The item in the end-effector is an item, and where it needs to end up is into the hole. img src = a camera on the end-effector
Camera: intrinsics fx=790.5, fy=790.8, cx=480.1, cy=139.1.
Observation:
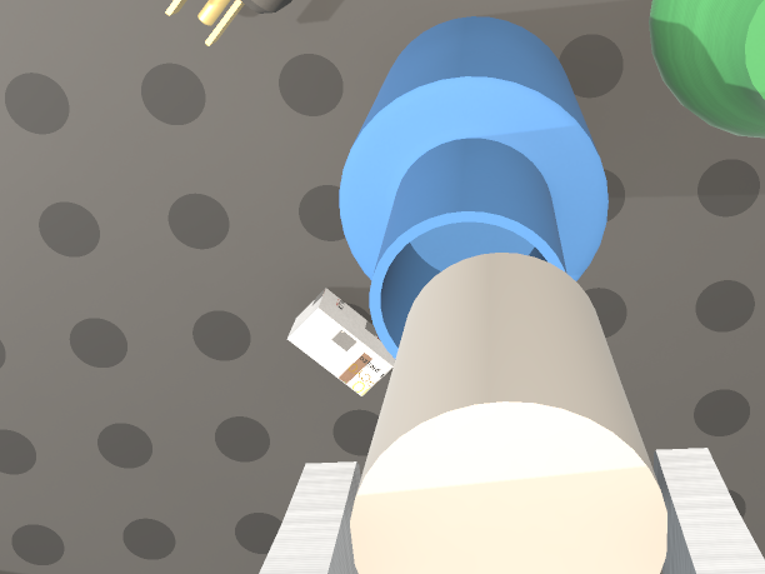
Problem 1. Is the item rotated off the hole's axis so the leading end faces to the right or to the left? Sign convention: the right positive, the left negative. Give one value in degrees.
0
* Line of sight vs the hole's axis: 30°
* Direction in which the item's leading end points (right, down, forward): [0.01, -0.29, 0.96]
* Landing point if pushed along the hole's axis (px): (500, 279)
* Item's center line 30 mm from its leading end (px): (507, 490)
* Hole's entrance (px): (470, 304)
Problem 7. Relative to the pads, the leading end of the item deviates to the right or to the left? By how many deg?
0°
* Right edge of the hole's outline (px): (559, 304)
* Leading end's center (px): (502, 342)
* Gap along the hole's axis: 19 mm
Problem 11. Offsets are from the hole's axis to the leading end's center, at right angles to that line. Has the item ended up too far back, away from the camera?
No
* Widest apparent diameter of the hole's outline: 179 px
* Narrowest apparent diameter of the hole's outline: 157 px
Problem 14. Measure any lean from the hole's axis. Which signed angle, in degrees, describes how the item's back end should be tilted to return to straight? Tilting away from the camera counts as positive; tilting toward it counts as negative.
+2°
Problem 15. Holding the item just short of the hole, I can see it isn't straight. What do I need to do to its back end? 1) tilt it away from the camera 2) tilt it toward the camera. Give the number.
1
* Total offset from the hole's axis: 7 mm
